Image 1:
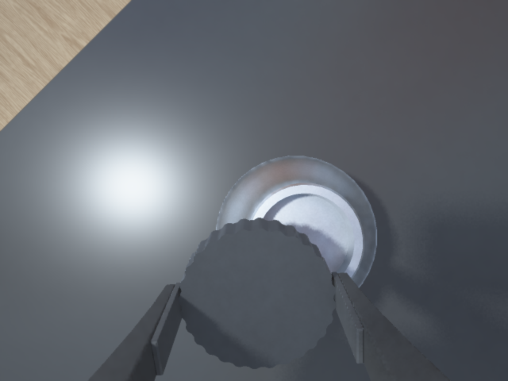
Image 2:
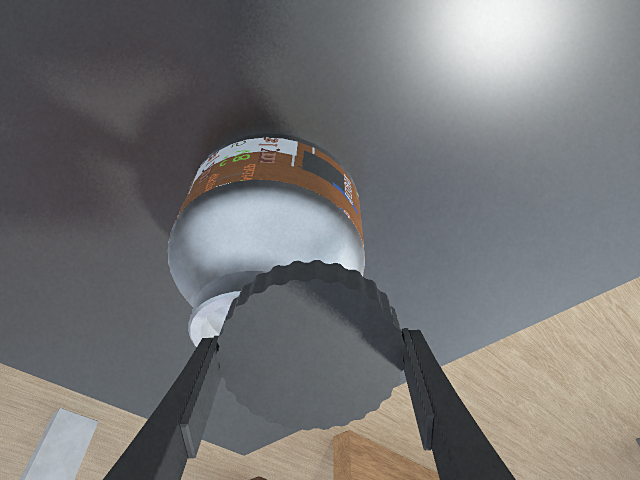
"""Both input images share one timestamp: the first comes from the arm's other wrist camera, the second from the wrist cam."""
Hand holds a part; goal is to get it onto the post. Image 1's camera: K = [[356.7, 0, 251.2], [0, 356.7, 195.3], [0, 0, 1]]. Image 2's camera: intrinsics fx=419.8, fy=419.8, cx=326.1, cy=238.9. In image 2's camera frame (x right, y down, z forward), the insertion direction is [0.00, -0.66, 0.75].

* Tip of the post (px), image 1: (305, 241)
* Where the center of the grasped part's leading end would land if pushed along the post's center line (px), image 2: (312, 311)
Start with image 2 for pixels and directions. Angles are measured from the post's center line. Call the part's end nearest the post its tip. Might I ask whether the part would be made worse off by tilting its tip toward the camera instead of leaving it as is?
No
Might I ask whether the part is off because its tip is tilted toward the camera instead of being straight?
No
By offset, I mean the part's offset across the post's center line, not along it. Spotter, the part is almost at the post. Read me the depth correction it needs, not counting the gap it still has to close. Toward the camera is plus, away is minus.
-18.2 mm
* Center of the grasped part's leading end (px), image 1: (257, 286)
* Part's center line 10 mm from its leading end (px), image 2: (311, 358)
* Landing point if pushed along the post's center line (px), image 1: (257, 280)
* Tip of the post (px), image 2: (257, 338)
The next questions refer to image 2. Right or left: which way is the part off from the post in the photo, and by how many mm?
Right, 18.9 mm
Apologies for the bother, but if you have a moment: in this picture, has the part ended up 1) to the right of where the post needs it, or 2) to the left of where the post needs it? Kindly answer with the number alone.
1
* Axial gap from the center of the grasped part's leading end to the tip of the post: 10.9 mm
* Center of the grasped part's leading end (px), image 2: (312, 337)
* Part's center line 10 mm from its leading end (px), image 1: (257, 300)
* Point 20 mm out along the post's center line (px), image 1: (312, 246)
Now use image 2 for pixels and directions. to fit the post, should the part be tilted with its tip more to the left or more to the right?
left
